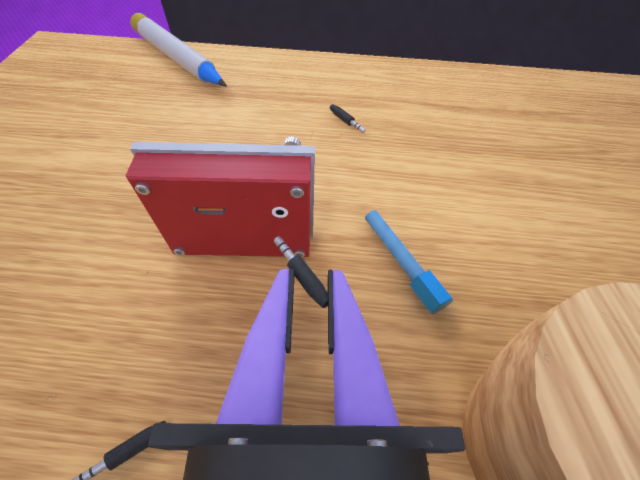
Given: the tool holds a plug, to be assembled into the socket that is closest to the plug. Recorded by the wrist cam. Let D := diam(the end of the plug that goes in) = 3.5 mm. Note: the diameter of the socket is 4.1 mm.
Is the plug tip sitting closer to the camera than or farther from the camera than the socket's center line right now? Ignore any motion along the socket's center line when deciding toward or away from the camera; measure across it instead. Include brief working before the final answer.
Tip at [276, 238], socket at [279, 212]
Gap along the axis ≈ 15.9 mm
Pushed straight in, it lands at [279, 209]
Its miss has a component of 2.4 px closer to the camera
Scale that way ≈ 1.4 px/mm
Offset = 2.4 / 1.4 = 1.7 mm
Answer: Closer
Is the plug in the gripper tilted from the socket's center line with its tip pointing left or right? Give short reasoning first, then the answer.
Tip at [276, 238]
30 mm back along its center line: [316, 290]
If it were straight, that would be at [271, 304]
The difference has a component of 44.2 px right
At about 2.64 px/mm, that's 44.2 / 2.64 = 16.7 mm
Its tail end leans asin(16.7 / 30) = 34° that way, so its tip points left
Answer: Left
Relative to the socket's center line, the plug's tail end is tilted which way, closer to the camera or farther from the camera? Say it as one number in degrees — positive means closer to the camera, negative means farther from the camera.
8
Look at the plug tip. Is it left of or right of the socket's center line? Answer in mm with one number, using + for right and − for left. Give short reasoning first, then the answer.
Tip at [276, 238], socket at [279, 212]
Gap along the axis ≈ 15.9 mm
Pushed straight in, it lands at [279, 209]
Its miss has a component of 0.7 px left
Scale that way ≈ 2.22 px/mm
Offset = 0.7 / 2.22 = 0.3 mm
Answer: -0.3
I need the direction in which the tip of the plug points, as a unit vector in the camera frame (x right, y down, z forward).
[-0.56, -0.67, 0.49]
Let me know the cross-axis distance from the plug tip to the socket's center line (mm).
1.7
